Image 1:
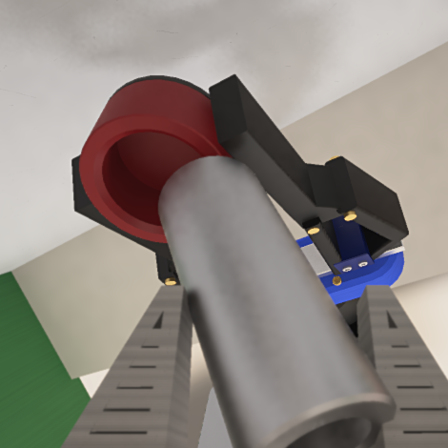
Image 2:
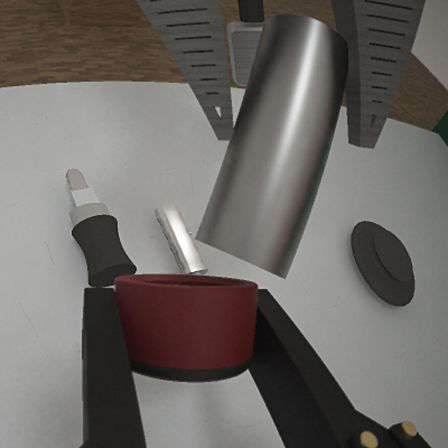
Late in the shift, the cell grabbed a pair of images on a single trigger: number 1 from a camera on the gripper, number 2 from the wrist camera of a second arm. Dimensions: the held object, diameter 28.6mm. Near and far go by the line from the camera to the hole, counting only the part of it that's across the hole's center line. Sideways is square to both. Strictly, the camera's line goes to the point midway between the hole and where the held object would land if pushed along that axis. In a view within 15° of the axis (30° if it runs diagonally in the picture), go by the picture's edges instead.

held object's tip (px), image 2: (240, 258)
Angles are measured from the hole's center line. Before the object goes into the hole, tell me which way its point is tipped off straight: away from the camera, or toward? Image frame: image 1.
Away
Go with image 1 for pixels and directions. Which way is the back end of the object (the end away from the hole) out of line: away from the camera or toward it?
Toward it
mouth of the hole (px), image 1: (158, 187)
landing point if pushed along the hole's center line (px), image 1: (213, 189)
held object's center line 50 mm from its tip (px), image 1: (276, 345)
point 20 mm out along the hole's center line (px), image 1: (144, 234)
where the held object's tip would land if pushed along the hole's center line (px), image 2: (239, 282)
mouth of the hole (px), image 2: (186, 279)
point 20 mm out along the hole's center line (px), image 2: (187, 210)
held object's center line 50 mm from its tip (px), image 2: (292, 101)
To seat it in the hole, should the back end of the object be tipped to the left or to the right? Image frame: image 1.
left
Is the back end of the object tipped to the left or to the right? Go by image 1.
right
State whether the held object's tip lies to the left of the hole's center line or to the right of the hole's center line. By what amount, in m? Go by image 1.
right, 0.015 m
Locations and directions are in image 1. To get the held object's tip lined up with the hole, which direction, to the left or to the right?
left
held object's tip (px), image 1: (211, 204)
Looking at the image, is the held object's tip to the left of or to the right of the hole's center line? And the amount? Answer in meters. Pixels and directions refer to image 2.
right, 0.016 m
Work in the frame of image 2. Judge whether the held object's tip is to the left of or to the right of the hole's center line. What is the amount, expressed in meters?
right, 0.016 m
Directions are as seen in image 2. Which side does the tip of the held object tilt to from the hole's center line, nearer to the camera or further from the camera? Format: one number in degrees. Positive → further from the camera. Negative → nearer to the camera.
0
